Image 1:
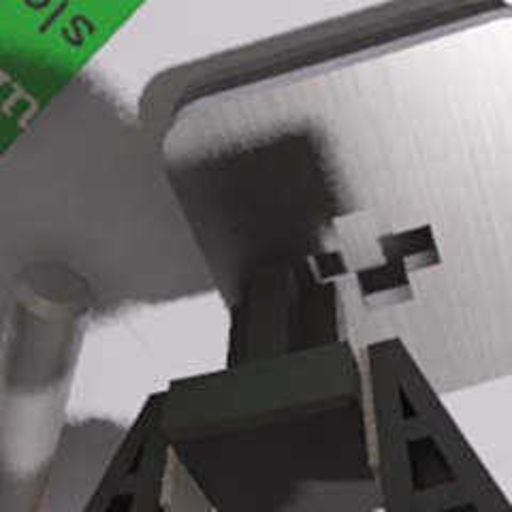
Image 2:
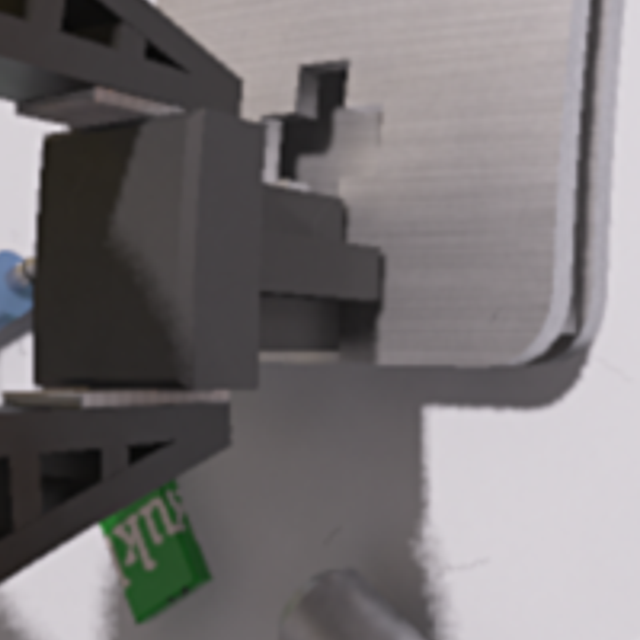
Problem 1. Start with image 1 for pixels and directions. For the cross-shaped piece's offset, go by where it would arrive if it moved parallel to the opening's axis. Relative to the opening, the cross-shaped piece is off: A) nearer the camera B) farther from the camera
B
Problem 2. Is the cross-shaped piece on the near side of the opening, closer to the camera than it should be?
No
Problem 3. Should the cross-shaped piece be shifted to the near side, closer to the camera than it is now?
Yes
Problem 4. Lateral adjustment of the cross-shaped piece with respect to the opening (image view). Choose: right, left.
Right
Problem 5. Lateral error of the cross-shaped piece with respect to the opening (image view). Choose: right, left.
Left
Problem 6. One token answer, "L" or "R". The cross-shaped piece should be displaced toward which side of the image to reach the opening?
R
